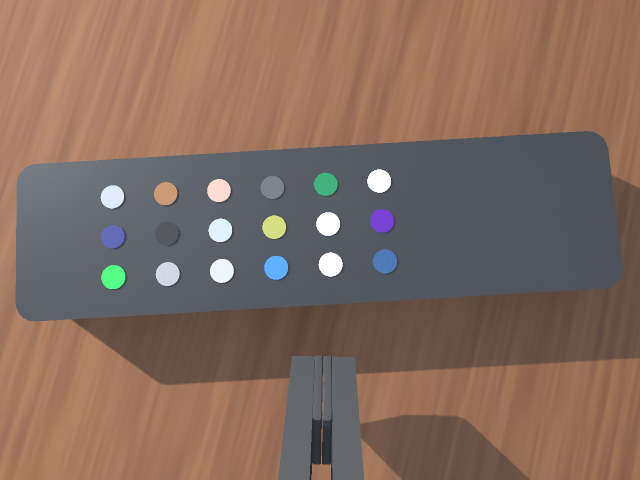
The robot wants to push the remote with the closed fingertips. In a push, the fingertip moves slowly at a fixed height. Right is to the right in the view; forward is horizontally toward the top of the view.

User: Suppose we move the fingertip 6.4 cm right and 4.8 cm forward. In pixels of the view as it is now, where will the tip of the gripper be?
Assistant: [532, 218]

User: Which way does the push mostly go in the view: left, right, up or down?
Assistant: right

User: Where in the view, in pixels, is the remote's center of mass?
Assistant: [315, 228]

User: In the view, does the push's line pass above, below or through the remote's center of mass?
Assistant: Below it

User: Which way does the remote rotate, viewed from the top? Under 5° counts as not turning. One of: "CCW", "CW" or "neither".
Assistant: CCW
